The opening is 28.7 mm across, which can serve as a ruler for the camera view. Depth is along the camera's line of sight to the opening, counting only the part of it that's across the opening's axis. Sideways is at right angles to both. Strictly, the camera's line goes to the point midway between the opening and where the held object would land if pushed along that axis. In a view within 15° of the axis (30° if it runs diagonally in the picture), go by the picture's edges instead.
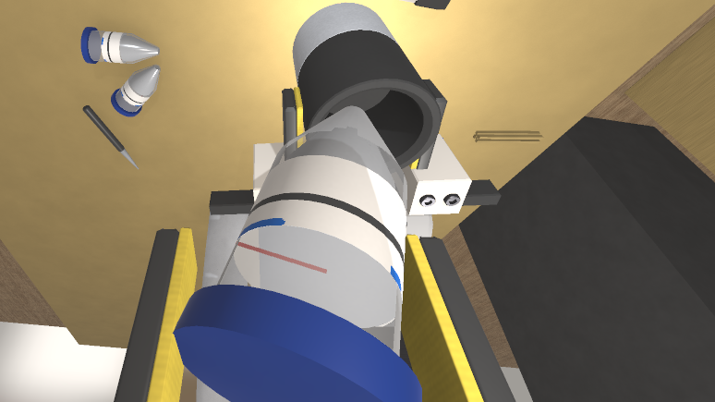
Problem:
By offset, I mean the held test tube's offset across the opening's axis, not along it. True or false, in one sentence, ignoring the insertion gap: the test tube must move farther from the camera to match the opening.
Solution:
True, it must move farther from the camera.

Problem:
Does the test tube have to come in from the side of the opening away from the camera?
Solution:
No

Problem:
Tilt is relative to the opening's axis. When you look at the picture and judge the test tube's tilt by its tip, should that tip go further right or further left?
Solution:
The tip should go further left.

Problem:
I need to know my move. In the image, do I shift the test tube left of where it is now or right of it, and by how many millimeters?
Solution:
Right of it, 3.1 mm

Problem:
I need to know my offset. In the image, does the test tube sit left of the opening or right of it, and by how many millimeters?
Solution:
Left of it, 3.1 mm
